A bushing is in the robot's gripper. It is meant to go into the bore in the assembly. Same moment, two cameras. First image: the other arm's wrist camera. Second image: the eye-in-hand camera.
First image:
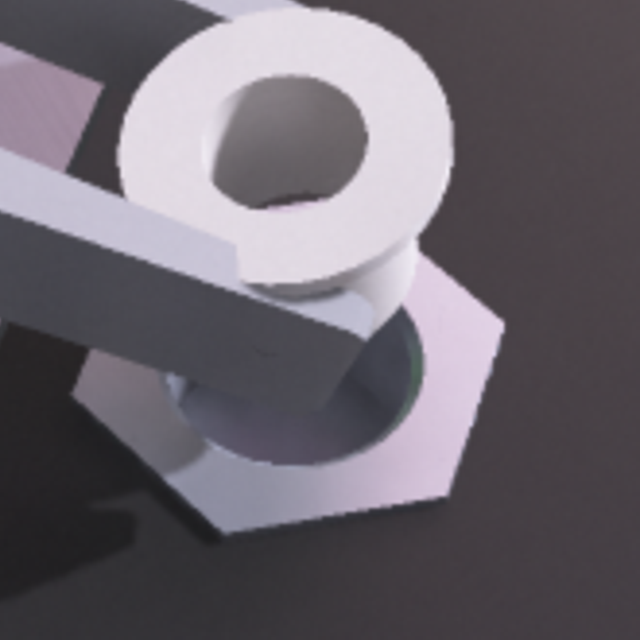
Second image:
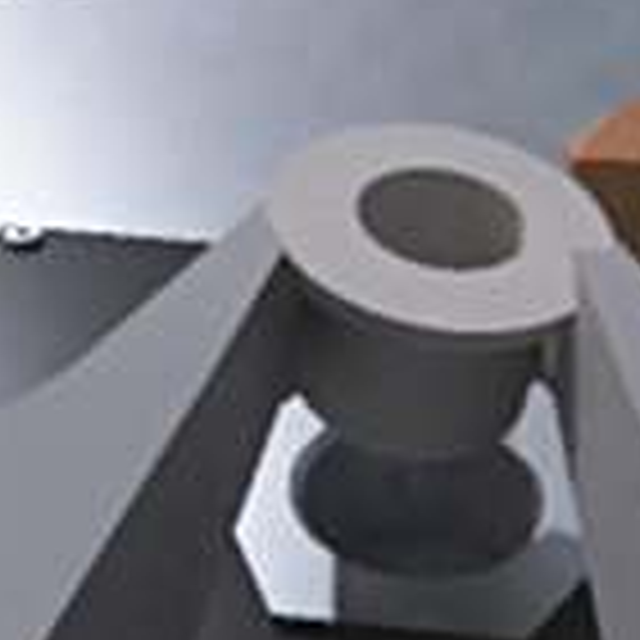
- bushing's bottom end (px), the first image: [300, 258]
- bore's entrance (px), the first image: [290, 358]
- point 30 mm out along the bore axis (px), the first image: [307, 150]
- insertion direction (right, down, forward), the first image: [-0.01, 0.48, 0.88]
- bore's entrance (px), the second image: [423, 484]
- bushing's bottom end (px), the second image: [410, 374]
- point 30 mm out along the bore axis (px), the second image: [438, 213]
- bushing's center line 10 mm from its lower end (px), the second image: [427, 290]
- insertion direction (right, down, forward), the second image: [-0.05, 0.87, 0.49]
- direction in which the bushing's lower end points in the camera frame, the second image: [-0.17, 0.80, 0.58]
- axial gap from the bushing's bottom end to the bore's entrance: 13.0 mm
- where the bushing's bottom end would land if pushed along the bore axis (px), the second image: [405, 483]
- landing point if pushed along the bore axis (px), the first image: [292, 344]
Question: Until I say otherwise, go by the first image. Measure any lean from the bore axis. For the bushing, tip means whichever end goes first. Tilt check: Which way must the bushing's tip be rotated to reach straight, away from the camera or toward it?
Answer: The tip must be rotated 6° toward the camera.
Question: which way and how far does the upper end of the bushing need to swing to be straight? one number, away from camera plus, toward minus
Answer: +6°
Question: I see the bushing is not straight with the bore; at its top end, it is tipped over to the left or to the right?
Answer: It is tipped to the left.
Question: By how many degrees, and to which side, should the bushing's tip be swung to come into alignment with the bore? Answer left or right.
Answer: 7 degrees, left
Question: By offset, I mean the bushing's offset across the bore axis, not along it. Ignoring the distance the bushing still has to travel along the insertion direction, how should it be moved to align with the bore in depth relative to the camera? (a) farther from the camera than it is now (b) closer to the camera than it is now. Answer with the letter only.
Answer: b
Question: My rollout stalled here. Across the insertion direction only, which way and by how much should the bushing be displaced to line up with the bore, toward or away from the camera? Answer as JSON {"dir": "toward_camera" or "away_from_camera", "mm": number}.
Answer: {"dir": "toward_camera", "mm": 1.8}
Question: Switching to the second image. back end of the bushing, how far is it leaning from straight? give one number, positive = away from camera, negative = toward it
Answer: -6°
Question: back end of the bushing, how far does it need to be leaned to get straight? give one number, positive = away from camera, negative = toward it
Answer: +6°
